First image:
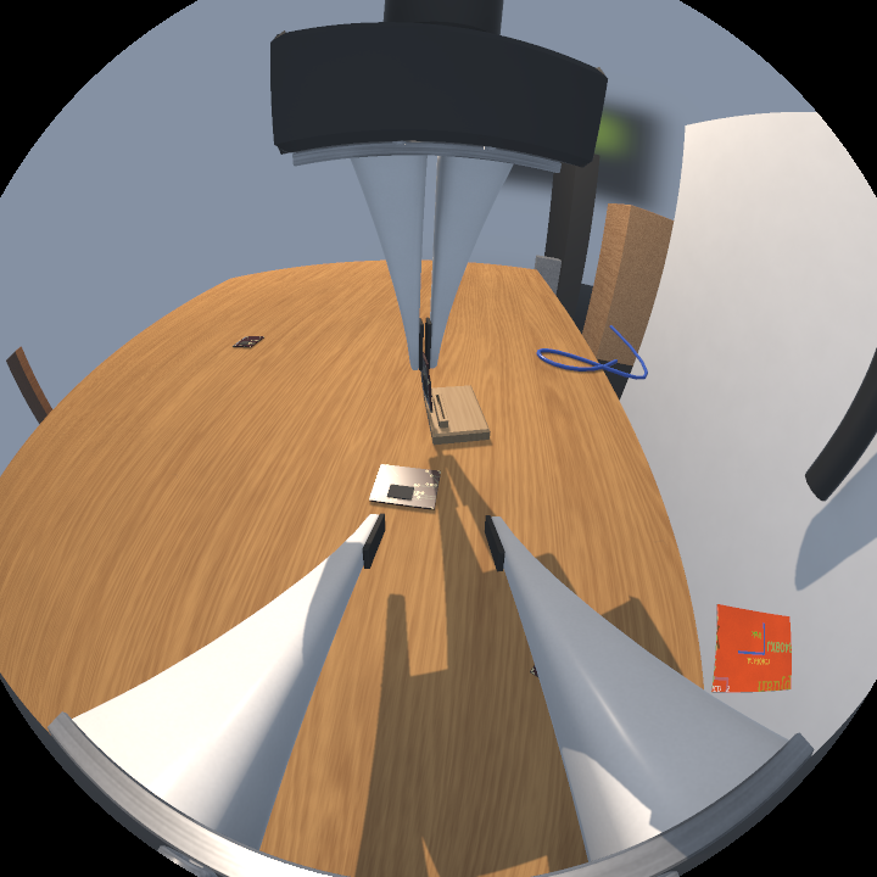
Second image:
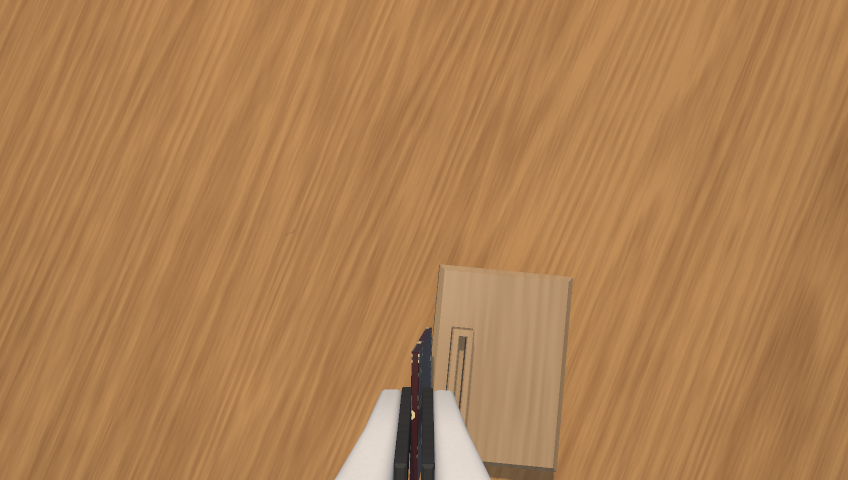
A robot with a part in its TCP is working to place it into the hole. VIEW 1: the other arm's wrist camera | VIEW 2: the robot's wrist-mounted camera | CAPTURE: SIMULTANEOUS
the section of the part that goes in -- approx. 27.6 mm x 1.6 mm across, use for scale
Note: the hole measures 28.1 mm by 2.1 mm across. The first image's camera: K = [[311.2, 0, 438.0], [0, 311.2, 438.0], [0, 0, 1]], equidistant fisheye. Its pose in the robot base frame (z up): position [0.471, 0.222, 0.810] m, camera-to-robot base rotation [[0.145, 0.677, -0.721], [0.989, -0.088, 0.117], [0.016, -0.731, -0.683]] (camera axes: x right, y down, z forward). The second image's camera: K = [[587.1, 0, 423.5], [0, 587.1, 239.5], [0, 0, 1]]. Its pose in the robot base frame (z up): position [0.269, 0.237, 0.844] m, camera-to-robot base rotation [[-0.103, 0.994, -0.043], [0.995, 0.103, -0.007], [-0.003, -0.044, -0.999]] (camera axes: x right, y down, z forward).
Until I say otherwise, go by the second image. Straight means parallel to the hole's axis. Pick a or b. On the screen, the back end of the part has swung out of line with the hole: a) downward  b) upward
a
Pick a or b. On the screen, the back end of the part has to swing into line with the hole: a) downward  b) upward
b
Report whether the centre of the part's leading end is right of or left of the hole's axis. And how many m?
left, 0.008 m
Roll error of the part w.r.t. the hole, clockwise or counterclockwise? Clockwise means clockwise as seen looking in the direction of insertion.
counterclockwise
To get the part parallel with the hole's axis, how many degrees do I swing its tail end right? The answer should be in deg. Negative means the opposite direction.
4.7
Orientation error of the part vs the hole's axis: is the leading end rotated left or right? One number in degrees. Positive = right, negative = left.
4.7
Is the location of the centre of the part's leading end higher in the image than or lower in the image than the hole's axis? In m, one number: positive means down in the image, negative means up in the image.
-0.003
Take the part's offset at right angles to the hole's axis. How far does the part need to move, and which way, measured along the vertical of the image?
3 mm toward the bottom
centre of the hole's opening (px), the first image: [440, 406]
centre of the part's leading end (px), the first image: [427, 400]
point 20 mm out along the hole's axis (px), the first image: [440, 381]
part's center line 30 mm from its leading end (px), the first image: [423, 363]
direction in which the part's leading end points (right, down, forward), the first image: [0.06, 0.70, 0.72]
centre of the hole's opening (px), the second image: [458, 388]
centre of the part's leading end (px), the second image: [428, 379]
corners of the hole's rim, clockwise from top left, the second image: [459, 336], [466, 337], [457, 440], [449, 439]
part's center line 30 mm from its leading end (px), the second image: [417, 409]
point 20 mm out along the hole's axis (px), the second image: [463, 405]
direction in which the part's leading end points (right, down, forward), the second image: [0.09, 0.01, 1.00]
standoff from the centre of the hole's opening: 0.004 m
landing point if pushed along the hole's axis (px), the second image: [428, 376]
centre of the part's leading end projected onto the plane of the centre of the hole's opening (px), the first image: [427, 405]
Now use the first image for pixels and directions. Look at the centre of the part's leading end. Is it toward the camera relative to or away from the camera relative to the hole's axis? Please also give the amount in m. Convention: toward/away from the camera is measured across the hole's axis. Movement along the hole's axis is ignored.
away, 0.001 m
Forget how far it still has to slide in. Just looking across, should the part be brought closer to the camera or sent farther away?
closer
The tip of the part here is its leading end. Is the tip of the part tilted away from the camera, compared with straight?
Yes
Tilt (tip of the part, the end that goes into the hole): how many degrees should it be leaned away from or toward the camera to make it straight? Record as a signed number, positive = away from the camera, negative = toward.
-2.8°
